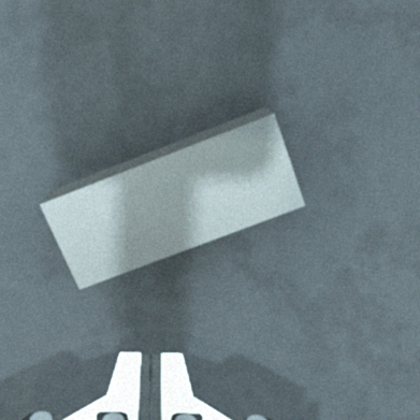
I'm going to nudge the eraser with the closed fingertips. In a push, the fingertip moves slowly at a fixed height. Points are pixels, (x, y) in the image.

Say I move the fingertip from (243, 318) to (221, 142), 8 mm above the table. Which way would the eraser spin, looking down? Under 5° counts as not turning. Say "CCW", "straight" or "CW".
CCW
